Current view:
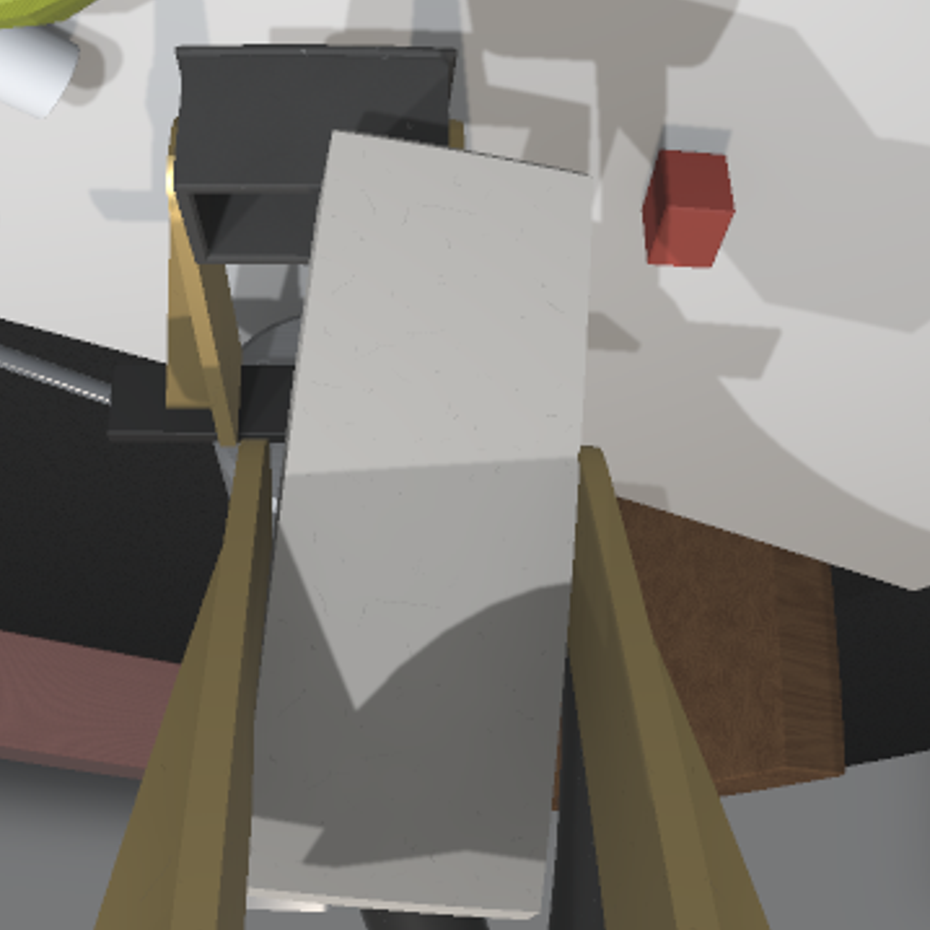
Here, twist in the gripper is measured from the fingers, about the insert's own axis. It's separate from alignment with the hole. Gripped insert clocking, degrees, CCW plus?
-6°
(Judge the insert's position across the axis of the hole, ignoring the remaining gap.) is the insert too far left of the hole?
no
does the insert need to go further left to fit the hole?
yes
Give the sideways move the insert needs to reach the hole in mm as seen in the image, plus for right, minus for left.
-21.3 mm
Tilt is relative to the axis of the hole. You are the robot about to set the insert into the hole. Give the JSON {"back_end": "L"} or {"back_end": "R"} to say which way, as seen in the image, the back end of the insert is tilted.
{"back_end": "L"}
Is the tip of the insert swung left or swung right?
It's swung right.
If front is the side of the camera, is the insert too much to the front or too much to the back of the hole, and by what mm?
Too much to the front, 20.5 mm.
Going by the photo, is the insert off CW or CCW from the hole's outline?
It's off 6° CW.
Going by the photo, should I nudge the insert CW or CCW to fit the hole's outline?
Nudge it 6° CCW.
